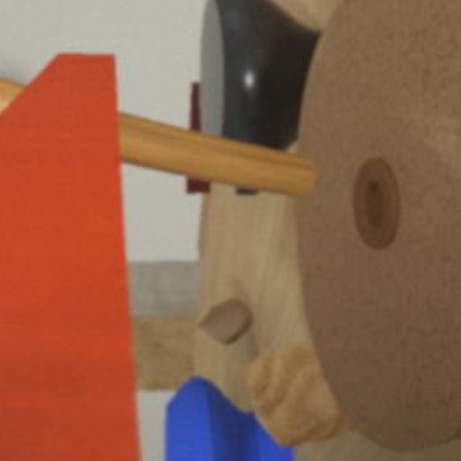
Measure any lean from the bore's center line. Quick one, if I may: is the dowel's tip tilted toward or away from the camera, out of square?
Away
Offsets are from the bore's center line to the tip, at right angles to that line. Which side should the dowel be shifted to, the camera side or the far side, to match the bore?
The camera side, 5 mm.
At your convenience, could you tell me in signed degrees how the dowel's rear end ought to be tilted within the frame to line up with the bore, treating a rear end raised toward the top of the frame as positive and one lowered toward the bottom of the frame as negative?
-10.4°
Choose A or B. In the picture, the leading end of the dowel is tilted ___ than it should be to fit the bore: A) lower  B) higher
A
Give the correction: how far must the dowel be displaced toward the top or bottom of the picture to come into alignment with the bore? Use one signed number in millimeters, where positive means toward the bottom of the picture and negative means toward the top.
+6 mm
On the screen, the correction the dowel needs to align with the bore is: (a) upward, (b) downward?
(b) downward
